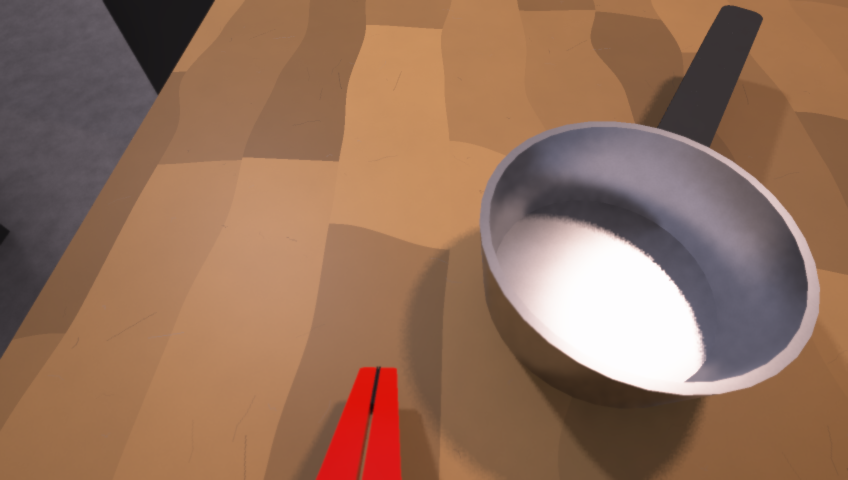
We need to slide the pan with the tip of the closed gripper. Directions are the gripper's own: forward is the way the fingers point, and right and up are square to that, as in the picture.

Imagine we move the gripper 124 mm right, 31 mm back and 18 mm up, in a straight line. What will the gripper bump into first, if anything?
The pan

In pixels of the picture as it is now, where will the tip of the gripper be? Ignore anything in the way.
[807, 384]

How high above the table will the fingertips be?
48 mm
